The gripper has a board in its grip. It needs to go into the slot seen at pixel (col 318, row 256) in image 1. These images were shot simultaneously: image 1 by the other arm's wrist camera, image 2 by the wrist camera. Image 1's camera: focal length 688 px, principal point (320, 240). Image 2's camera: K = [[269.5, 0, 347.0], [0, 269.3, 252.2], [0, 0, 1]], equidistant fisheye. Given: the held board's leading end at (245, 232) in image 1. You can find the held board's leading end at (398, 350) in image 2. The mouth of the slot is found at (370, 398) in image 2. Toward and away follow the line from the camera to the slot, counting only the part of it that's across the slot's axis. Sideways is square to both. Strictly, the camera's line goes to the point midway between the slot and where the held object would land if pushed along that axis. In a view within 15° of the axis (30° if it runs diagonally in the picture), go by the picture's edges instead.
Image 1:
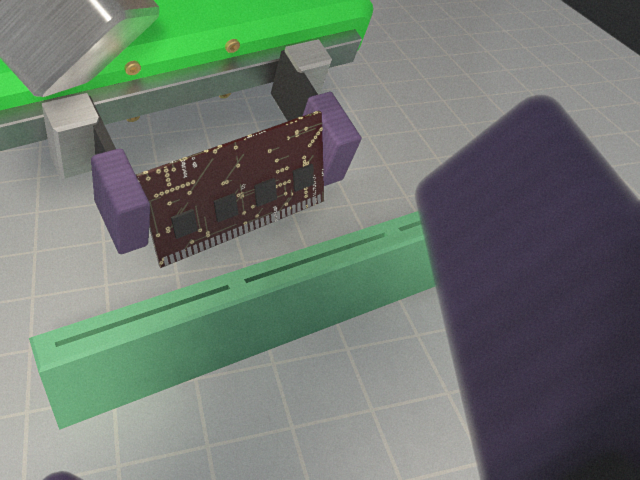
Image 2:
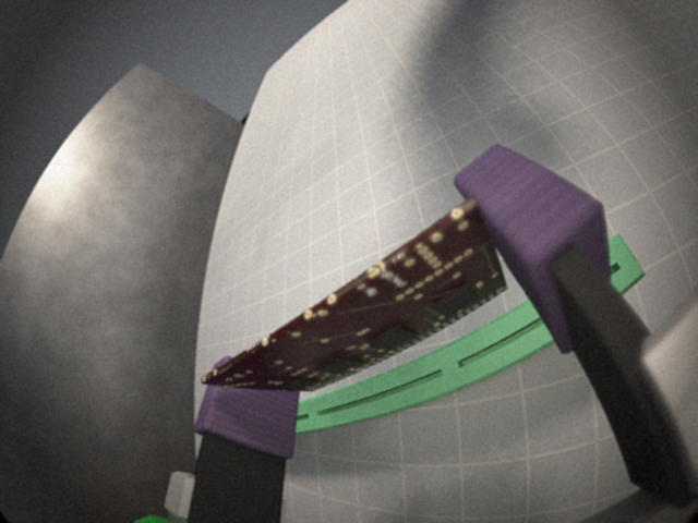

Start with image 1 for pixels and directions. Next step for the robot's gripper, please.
Tilt the board's back end 3° right and 2° farther from the camera, pivoting on its leading end. Twist it 3° clockwise, as seen from its back end. Shift the board 25.8 mm right and 19.9 mm farther from the camera. Then push it straight in.
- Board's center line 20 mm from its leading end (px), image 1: (239, 183)
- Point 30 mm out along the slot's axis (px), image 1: (321, 192)
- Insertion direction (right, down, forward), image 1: [-0.03, 0.77, 0.64]
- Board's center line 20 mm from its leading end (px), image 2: (350, 341)
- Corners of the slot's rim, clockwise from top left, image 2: (317, 411), (440, 369), (442, 375), (318, 416)
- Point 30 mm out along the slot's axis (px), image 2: (312, 405)
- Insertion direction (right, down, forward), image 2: [0.64, 0.33, 0.69]
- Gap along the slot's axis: 28.4 mm
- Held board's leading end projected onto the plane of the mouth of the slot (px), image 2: (439, 352)
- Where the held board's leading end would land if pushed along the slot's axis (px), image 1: (248, 294)

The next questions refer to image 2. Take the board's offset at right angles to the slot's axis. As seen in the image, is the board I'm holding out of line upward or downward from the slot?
upward

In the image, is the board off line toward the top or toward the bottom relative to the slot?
Toward the top

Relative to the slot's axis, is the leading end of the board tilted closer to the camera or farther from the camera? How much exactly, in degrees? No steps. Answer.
4° farther

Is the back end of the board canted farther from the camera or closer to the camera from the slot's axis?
Closer
